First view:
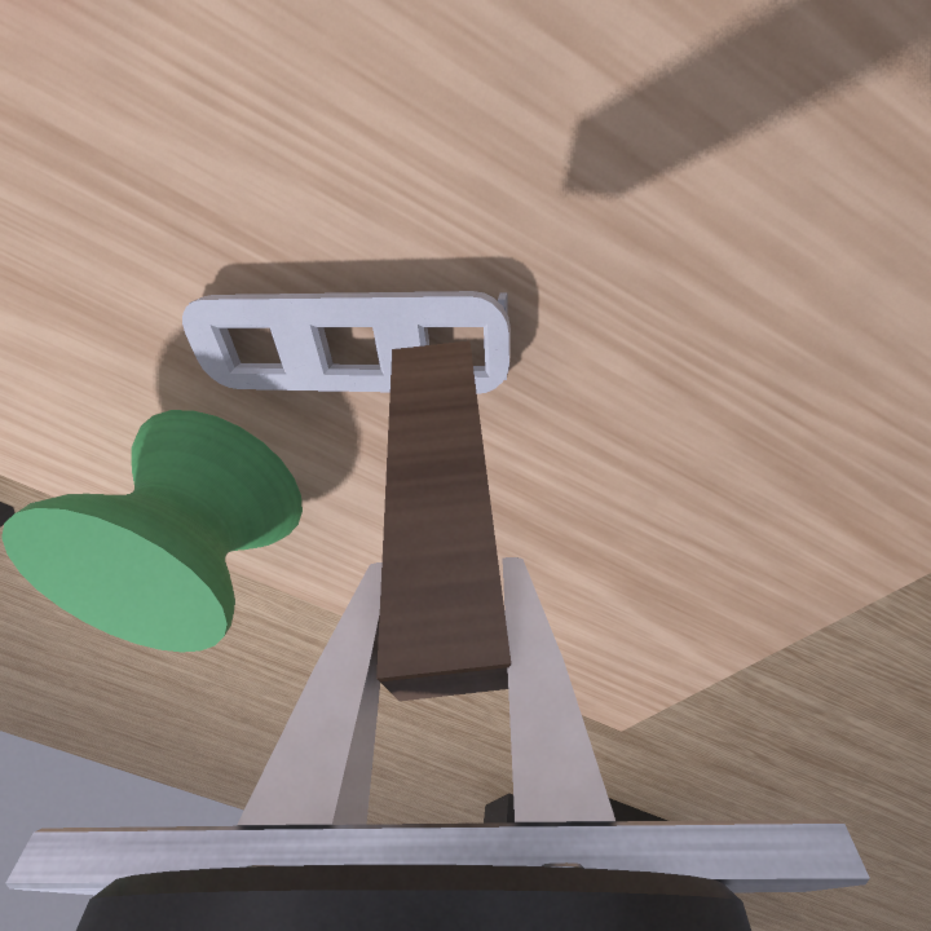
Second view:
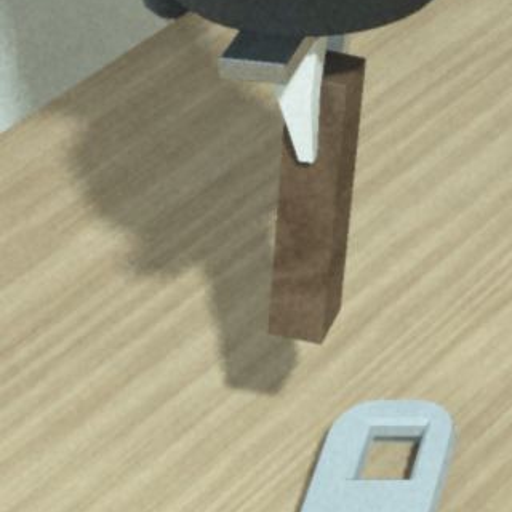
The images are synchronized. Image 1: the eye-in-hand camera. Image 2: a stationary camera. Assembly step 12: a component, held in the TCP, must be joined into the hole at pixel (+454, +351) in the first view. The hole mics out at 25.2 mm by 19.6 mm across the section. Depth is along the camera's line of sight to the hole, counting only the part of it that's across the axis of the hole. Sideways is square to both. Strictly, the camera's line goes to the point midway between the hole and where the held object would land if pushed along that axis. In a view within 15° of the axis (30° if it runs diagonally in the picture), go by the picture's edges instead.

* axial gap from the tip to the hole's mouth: 53 mm
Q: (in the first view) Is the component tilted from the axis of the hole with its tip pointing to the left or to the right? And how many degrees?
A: left, 19°
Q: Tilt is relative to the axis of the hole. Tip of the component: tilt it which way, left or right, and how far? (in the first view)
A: 19° to the right
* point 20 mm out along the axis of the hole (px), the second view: (375, 406)
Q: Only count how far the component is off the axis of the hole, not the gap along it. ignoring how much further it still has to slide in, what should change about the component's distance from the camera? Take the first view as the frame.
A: make it farther
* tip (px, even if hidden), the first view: (435, 366)
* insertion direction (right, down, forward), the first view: [0.15, -0.59, 0.79]
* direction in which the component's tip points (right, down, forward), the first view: [-0.09, -0.78, 0.62]
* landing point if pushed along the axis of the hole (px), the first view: (464, 310)
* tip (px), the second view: (304, 322)
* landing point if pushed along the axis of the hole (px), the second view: (343, 436)
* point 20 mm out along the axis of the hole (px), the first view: (444, 371)
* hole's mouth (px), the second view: (388, 448)
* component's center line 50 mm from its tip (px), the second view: (317, 184)
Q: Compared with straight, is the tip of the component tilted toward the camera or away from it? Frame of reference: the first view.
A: The tip is tilted 7° toward the camera.
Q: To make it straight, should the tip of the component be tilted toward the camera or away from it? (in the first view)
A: The tip should be tilted 7° away from the camera.
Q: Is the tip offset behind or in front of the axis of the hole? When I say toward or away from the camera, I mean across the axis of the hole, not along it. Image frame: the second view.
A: behind
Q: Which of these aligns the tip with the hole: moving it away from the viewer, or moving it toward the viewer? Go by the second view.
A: toward
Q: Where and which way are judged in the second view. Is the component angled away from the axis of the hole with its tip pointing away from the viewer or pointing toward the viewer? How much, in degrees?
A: toward, 5°
